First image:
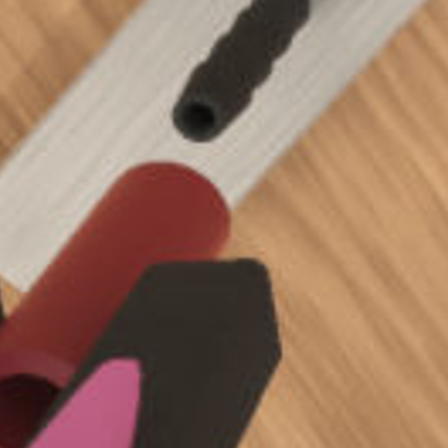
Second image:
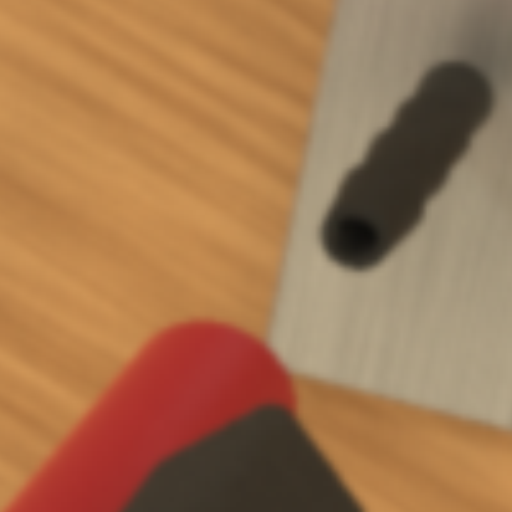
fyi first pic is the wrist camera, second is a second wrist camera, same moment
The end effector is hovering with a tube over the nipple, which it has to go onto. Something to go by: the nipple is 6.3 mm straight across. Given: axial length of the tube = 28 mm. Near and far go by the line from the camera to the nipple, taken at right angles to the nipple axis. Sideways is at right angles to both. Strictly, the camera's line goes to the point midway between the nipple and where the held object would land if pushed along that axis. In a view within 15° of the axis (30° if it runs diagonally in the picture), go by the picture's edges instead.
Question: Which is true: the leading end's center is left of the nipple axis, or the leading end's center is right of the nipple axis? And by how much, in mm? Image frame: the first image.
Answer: 2.9 mm right

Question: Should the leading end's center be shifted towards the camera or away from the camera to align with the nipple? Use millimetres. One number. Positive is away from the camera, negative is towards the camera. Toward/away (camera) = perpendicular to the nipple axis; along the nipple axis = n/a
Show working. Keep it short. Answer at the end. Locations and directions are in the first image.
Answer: The first image: leading end at (168, 217), nipple at (198, 118)
The second image: leading end at (213, 396), nipple at (355, 237)
Let g be the gap along the axis, d the offset away from the first image's camera, and s the offset to the right in the first image
s ≈ 2.9 mm
In the first image it looks 7.7 mm out along the axis: 0.51 g + 0.86 d - 0.01 s = 7.7
In the second image it looks 12.5 mm out along the axis: 0.47 g - 0.79 d + 0.39 s = 12.5
Solving: g = 19.7 mm, d = -2.7 mm
Answer: 2.7

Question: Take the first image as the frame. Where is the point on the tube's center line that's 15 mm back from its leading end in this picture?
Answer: (100, 314)

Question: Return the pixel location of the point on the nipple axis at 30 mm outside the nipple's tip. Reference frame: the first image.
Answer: (73, 285)

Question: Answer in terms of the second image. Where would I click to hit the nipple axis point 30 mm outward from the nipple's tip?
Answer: (206, 446)

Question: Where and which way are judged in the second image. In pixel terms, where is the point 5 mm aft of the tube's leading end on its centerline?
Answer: (184, 434)

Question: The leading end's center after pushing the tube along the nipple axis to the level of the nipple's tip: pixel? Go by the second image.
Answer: (310, 264)

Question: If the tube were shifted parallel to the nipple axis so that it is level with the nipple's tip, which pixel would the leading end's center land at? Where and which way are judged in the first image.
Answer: (239, 114)
